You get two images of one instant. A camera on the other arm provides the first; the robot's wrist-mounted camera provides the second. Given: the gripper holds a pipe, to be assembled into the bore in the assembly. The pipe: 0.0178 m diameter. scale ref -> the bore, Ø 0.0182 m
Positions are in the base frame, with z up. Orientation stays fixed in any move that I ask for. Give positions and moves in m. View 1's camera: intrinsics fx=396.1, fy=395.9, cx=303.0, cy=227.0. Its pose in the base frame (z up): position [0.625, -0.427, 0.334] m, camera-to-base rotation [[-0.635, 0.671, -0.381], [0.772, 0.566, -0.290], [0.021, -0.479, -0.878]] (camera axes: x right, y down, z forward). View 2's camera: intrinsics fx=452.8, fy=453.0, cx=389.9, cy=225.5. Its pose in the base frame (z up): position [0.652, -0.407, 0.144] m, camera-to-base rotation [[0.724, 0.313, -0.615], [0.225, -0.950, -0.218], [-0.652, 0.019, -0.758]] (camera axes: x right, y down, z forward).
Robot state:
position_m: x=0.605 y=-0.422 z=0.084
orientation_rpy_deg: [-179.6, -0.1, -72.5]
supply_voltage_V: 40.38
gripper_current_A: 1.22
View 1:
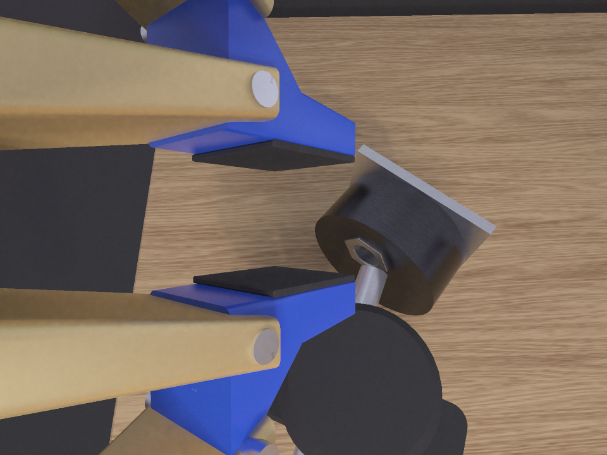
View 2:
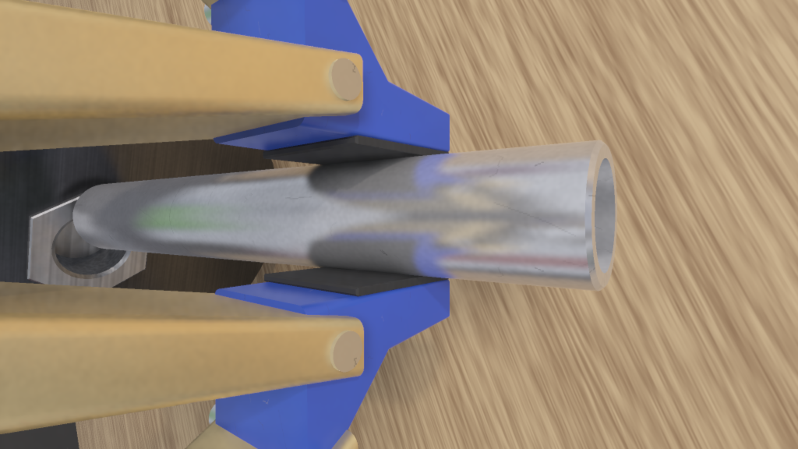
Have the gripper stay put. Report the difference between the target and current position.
x=0.000 y=0.000 z=0.000
